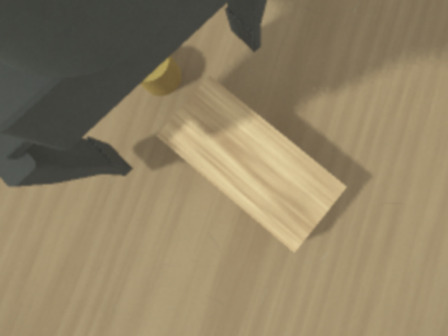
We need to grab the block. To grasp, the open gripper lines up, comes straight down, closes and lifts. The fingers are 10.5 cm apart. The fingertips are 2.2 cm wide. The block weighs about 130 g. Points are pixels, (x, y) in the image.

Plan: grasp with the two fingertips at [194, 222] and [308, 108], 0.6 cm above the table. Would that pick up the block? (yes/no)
yes
